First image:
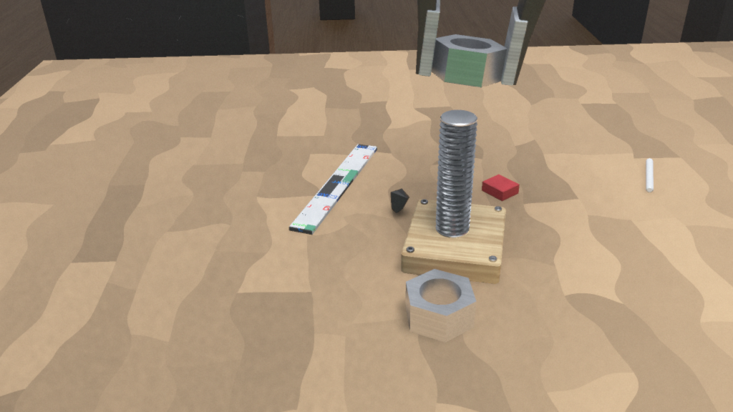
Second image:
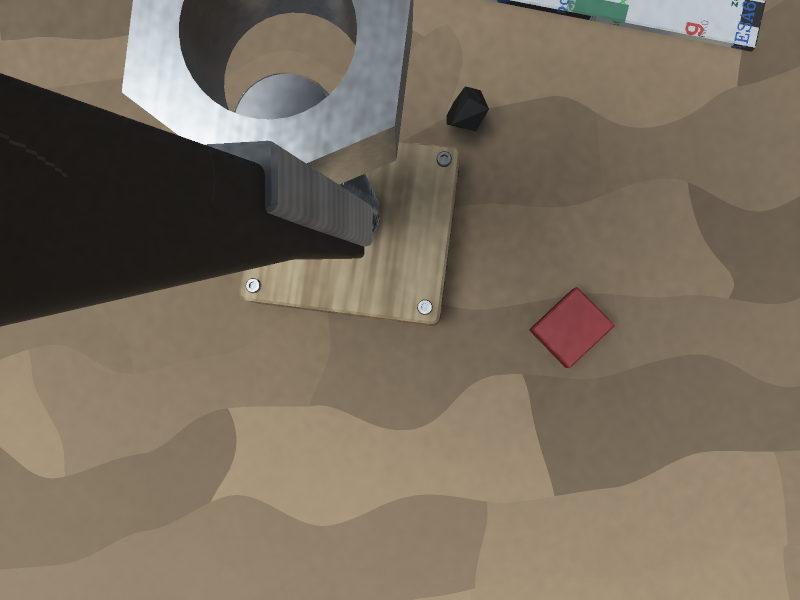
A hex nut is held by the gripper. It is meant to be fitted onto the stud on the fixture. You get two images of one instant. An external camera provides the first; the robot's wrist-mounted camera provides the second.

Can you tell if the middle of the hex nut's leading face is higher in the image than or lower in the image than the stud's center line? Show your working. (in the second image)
Lower end at (295, 84), stud at (282, 121)
Gap along the axis ≈ 23.0 mm
Pushed straight on, it lands at (323, 134)
Its miss has a component of 13.6 px down in the image
Scale that way ≈ 4.49 px/mm
Offset = 13.6 / 4.49 = 3.0 mm
Answer: Lower

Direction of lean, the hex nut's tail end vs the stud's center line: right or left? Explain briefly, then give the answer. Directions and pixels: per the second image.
Lower end at (295, 84)
20 mm back along its center line: (268, 31)
If it were straight, that would be at (258, 17)
The difference has a component of 10.3 px right
At about 6.98 px/mm, that's 10.3 / 6.98 = 1.5 mm
Its tail end leans asin(1.5 / 20) = 4° that way, so its lower end points left
Answer: Right

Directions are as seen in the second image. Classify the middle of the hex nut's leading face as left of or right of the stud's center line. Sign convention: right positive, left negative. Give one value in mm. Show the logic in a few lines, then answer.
Lower end at (295, 84), stud at (282, 121)
Gap along the axis ≈ 23.0 mm
Pushed straight on, it lands at (323, 134)
Its miss has a component of 40.6 px right
Scale that way ≈ 4.57 px/mm
Offset = 40.6 / 4.57 = 8.9 mm
Answer: +8.9

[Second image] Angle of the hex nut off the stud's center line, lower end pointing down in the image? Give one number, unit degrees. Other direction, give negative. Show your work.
Lower end at (295, 84)
20 mm back along its center line: (268, 31)
If it were straight, that would be at (258, 17)
The difference has a component of 13.8 px down in the image
At about 6.77 px/mm, that's 13.8 / 6.77 = 2.0 mm
Its tail end leans asin(2.0 / 20) = 6° that way, so its lower end points up in the image
Answer: -6
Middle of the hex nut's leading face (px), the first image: (465, 76)
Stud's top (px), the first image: (458, 116)
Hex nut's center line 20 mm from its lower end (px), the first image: (470, 44)
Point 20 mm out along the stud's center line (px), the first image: (460, 86)
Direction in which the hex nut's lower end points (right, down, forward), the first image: [-0.09, 0.88, 0.46]
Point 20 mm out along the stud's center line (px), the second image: (251, 77)
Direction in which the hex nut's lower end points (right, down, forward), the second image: [0.01, -0.01, 1.00]
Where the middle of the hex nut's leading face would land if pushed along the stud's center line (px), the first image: (463, 111)

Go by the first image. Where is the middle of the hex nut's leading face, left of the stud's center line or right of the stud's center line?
Right

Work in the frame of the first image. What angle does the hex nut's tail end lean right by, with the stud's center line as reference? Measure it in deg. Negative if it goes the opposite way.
+6

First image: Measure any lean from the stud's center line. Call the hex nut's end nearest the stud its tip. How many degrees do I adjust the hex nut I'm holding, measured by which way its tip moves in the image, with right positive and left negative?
6°
